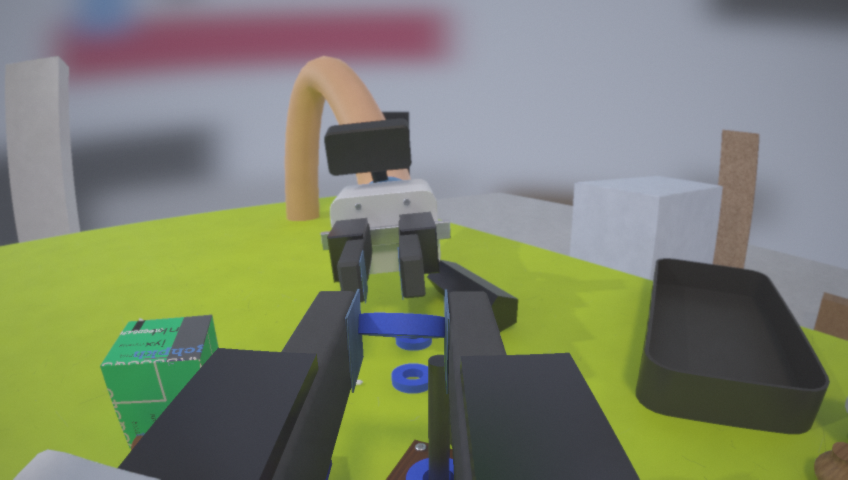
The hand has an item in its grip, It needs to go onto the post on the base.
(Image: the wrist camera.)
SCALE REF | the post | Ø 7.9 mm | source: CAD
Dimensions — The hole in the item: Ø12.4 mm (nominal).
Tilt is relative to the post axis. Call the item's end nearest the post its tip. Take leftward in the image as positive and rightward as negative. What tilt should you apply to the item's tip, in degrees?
-2.2°
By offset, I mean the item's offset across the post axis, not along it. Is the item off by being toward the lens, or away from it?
Toward the lens, 10.7 mm.
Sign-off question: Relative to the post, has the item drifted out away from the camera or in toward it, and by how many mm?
In toward the camera, 10.7 mm
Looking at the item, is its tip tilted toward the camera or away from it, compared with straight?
toward
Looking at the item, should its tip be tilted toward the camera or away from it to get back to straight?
away
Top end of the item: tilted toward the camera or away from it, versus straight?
Away
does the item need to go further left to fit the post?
no
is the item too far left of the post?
yes
